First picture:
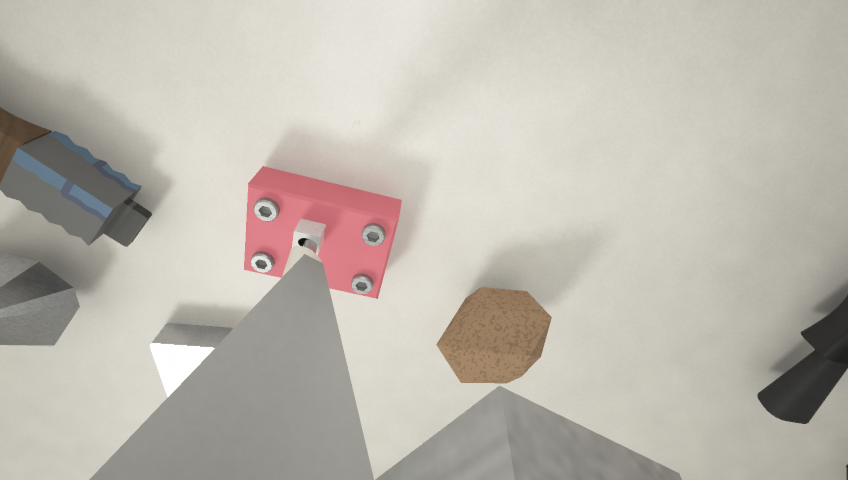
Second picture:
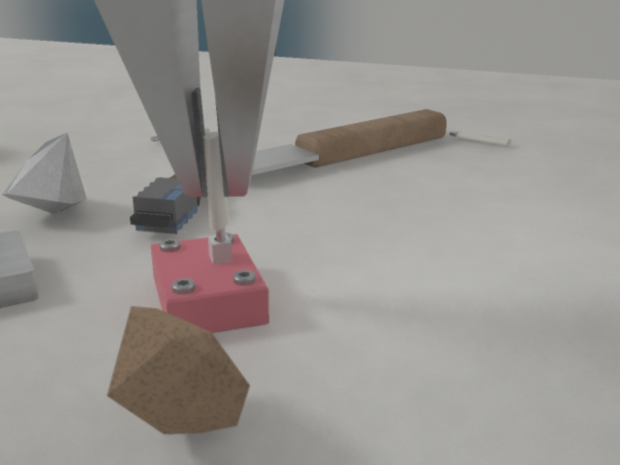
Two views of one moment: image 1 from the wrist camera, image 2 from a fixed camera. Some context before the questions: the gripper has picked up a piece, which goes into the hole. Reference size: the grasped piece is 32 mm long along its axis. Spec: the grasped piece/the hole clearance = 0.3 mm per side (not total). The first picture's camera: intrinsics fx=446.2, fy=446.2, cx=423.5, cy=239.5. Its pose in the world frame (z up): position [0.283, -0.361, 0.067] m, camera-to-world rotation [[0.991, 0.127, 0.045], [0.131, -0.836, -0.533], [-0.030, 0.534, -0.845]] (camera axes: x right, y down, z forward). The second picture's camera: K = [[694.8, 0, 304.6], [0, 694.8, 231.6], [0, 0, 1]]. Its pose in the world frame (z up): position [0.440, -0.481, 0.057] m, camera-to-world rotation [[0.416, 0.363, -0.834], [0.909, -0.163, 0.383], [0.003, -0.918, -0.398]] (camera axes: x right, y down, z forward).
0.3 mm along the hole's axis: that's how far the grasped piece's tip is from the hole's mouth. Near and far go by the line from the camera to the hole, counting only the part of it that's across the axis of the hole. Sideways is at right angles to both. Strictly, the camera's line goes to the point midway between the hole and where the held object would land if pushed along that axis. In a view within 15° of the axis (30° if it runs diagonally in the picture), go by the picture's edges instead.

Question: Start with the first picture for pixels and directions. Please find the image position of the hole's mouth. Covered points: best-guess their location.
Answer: (306, 243)

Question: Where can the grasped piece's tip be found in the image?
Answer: (311, 244)

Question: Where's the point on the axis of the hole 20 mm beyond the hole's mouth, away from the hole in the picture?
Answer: (282, 293)

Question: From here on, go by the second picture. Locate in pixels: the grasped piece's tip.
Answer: (221, 240)

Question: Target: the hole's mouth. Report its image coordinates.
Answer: (219, 239)

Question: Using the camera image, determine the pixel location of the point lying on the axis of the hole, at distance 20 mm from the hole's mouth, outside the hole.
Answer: (216, 175)

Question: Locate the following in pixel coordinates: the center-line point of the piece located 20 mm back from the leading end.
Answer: (215, 177)

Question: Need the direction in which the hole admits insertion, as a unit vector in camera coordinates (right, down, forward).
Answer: [0.00, 0.92, 0.40]

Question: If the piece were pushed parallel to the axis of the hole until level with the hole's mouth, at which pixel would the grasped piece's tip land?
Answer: (221, 240)

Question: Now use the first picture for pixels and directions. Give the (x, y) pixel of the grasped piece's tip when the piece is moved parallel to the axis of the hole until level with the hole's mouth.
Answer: (311, 243)

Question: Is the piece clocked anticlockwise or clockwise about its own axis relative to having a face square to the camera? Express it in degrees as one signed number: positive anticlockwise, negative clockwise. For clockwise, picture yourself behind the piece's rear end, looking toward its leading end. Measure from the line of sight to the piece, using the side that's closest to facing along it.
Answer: -23

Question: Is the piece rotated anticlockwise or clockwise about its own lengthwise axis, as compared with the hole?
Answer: Clockwise

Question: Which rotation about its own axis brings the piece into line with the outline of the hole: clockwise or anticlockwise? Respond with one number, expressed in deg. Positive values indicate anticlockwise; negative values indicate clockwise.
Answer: 32

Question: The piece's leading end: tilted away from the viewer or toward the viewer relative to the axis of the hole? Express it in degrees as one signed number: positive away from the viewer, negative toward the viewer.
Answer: -2
